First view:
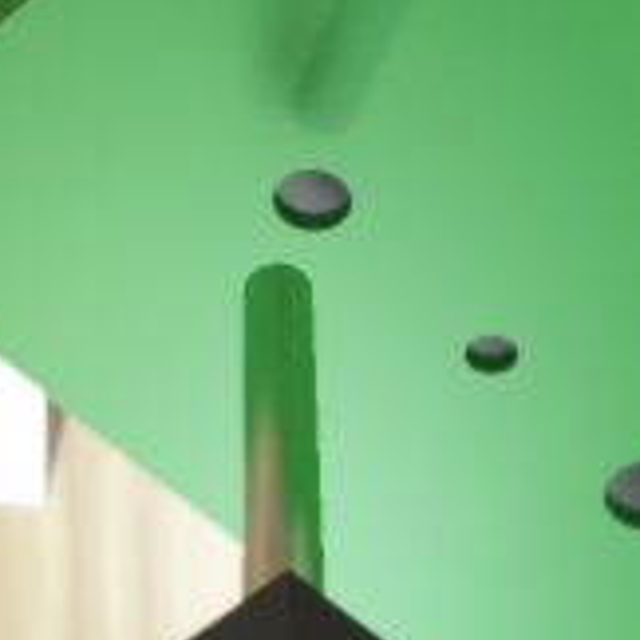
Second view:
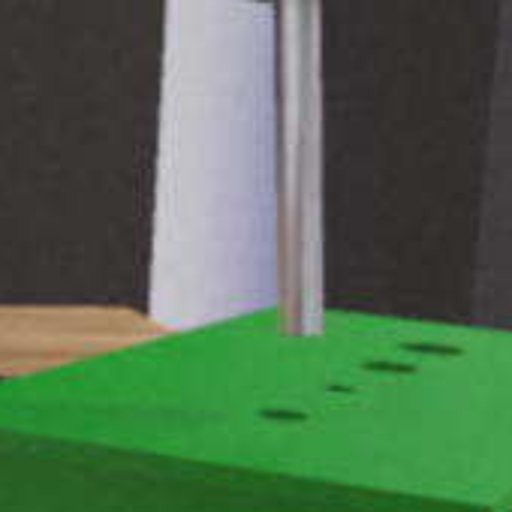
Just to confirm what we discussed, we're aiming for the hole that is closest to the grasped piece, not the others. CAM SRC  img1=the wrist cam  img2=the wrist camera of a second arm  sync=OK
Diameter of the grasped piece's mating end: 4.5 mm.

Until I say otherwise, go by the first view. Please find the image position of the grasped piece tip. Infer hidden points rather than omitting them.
(278, 288)
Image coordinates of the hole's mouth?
(312, 200)
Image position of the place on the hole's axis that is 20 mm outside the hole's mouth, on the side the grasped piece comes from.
(295, 405)
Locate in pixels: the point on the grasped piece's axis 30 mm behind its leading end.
(283, 636)
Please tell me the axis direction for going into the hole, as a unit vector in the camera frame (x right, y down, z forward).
[0.09, -0.55, 0.83]
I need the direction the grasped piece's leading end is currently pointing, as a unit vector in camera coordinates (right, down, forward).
[0.01, -0.50, 0.87]
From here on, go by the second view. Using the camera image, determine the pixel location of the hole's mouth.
(282, 415)
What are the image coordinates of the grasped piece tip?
(300, 335)
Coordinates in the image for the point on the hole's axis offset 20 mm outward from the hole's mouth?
(296, 222)
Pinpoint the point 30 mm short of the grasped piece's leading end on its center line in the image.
(296, 33)
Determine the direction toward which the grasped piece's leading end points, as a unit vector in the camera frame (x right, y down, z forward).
[0.02, 0.99, 0.17]
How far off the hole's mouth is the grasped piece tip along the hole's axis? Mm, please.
8.7 mm
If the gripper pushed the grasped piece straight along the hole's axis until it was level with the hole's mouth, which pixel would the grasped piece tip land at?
(294, 418)
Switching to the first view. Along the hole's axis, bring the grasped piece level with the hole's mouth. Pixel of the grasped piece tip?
(286, 206)
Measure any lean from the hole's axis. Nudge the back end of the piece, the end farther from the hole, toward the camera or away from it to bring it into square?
Away from it
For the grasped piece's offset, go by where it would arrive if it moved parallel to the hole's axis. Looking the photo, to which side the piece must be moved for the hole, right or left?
Right
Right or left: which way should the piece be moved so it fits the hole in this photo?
right
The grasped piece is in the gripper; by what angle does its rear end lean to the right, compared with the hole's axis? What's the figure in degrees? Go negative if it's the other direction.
+4.1
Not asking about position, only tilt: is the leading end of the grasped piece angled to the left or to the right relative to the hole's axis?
left
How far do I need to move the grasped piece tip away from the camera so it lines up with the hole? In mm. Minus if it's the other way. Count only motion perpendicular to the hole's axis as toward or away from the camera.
-0.7
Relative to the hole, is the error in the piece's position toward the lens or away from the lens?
Away from the lens
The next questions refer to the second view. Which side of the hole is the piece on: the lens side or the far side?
the lens side
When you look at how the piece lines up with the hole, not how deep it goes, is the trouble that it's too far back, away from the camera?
No
